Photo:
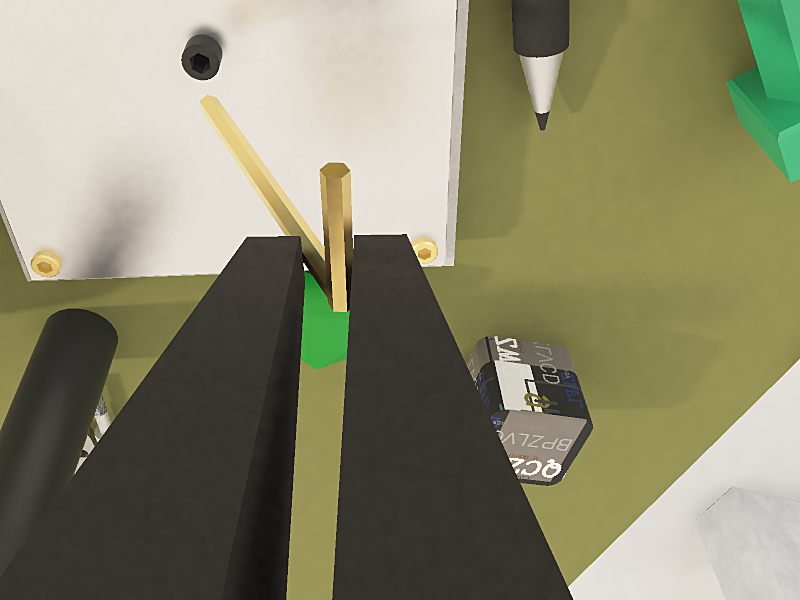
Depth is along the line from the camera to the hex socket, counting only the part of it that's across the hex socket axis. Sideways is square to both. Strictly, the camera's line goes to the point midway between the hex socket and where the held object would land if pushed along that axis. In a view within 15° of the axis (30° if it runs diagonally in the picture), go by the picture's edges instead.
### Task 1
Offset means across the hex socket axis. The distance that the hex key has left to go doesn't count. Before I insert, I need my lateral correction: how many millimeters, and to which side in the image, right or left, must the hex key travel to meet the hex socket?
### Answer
3.5 mm, left
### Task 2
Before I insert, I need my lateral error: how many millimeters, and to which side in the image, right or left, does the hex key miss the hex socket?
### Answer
3.5 mm, right
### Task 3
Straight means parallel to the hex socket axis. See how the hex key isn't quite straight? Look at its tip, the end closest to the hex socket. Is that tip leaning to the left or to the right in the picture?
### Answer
Left
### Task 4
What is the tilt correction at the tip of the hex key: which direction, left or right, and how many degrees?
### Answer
Right, 24°
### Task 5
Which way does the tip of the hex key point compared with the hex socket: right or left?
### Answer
Left
